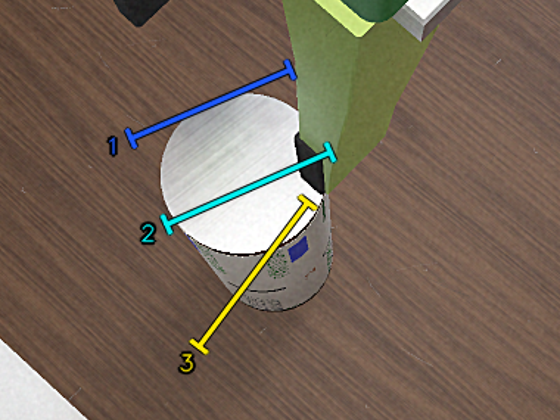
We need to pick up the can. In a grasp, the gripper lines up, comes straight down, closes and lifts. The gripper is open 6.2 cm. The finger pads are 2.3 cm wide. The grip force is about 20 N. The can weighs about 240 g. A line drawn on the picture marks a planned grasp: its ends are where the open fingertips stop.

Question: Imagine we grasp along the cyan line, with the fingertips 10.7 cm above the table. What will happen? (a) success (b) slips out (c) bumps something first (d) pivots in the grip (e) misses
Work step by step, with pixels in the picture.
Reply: Open fingertips: (166, 224) and (330, 152)
Way in: clear.
The fingers overlap it by 2.7 cm from their tips.
Width at the pads: 5.2 cm
Once gripped, the pads press on it head-on.
Weight: about 240 g
Center of mass: (262, 220), 0.3 cm horizontally from the middle of where it's gripped
The pads can hold that.
Answer: a
